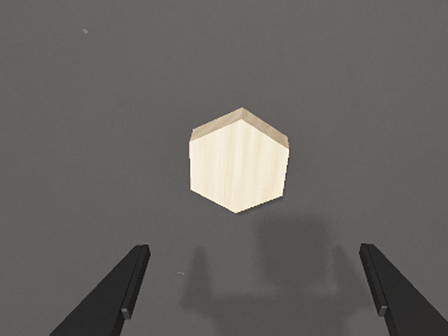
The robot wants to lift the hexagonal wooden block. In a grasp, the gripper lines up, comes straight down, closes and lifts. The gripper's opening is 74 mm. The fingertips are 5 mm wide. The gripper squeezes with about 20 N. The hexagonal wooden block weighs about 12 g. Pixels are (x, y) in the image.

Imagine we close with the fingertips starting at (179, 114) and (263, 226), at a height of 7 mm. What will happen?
It's held firmly, and lifts cleanly.
